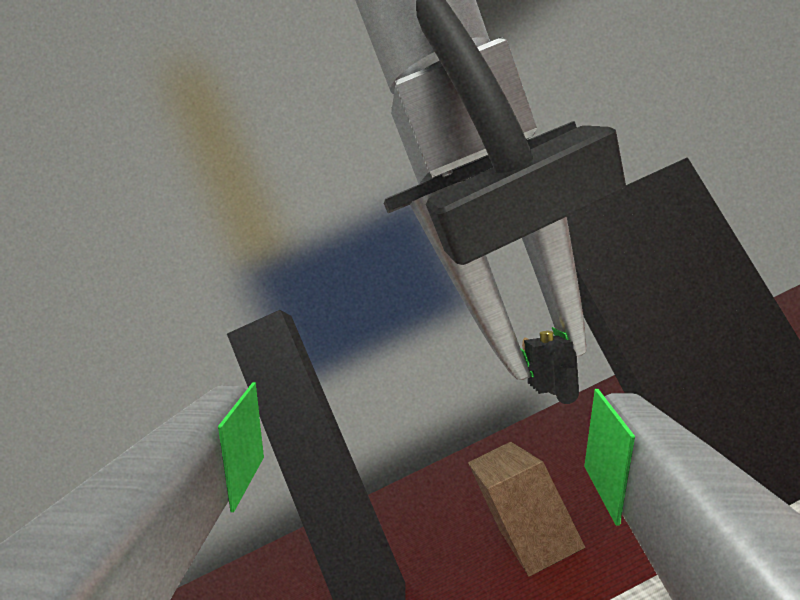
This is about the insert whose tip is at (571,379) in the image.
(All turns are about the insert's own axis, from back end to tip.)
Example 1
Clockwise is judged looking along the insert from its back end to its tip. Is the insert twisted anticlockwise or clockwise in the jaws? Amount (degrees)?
anticlockwise, 15 degrees
